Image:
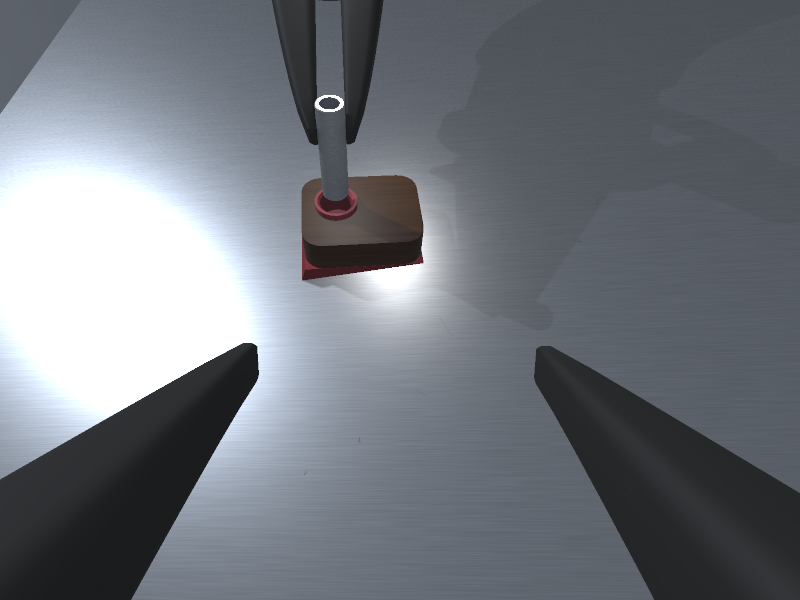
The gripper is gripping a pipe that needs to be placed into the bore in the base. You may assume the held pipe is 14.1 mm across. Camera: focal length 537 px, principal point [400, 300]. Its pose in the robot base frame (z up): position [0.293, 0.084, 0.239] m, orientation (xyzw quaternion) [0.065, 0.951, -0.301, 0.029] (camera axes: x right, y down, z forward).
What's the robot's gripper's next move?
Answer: It's lined up and straight, so slide it straight in.
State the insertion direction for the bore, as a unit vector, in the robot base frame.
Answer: [0.14, 0.00, -0.99]
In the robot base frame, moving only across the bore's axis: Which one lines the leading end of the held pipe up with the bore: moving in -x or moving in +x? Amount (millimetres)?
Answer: 0.2 mm +x
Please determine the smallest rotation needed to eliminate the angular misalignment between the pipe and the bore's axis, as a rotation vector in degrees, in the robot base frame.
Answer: [0, 0, 0]
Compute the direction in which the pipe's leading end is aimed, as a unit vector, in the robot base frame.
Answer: [0.14, 0.00, -0.99]
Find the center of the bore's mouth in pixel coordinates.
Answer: [336, 200]
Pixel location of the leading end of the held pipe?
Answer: [335, 191]
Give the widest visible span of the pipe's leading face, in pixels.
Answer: 26
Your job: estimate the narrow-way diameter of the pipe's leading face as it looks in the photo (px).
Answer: 18
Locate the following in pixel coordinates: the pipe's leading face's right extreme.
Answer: [348, 191]
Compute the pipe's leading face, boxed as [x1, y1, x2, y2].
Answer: [322, 183, 348, 200]
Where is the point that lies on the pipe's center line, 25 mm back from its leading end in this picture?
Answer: [333, 155]
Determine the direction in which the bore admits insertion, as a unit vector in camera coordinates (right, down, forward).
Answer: [-0.04, 0.58, 0.81]
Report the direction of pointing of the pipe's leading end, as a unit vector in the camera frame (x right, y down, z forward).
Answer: [-0.04, 0.58, 0.81]
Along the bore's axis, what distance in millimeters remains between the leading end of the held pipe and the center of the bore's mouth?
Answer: 6.2 mm
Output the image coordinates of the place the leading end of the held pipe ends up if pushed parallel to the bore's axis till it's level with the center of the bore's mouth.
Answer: [336, 200]
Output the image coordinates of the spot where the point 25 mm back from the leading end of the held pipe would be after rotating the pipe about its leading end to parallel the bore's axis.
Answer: [333, 155]
